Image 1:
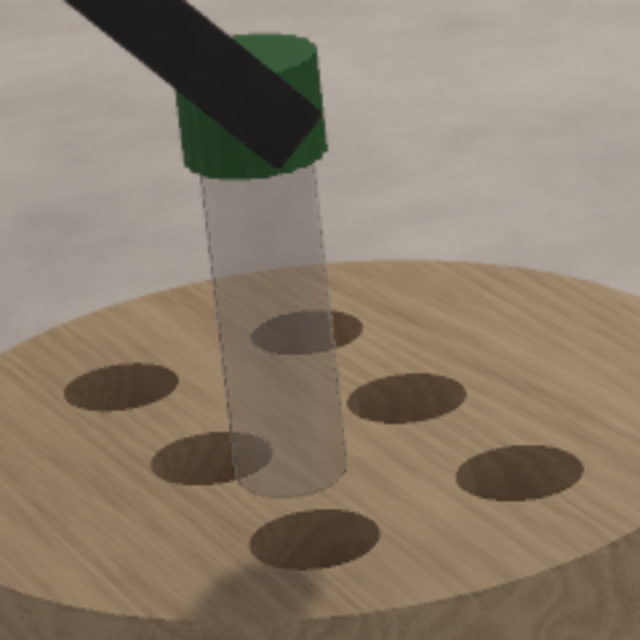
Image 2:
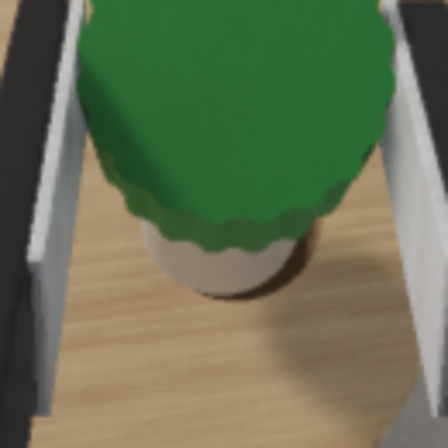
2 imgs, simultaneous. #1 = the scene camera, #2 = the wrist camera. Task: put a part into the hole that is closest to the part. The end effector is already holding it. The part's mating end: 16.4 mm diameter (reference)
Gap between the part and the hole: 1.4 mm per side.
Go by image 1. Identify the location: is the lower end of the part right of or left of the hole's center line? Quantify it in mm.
2.2 mm left
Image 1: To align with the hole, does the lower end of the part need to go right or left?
Right
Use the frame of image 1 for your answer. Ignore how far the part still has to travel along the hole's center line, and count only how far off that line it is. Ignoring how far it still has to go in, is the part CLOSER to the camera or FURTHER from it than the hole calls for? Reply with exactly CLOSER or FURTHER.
FURTHER
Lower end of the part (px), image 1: (292, 476)
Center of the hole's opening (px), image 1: (314, 539)
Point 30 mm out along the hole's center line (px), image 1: (293, 348)
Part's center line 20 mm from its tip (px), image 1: (277, 348)
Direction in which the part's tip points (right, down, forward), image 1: [0.11, 0.95, 0.28]
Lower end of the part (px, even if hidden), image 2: (220, 214)
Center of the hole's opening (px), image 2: (235, 211)
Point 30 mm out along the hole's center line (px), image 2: (243, 161)
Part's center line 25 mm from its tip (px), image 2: (224, 171)
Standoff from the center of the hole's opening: 9.8 mm
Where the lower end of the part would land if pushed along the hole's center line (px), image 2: (218, 227)
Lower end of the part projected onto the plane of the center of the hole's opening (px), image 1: (298, 537)
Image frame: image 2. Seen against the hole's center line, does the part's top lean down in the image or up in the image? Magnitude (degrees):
0°
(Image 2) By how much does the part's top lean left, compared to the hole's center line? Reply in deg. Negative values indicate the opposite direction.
0
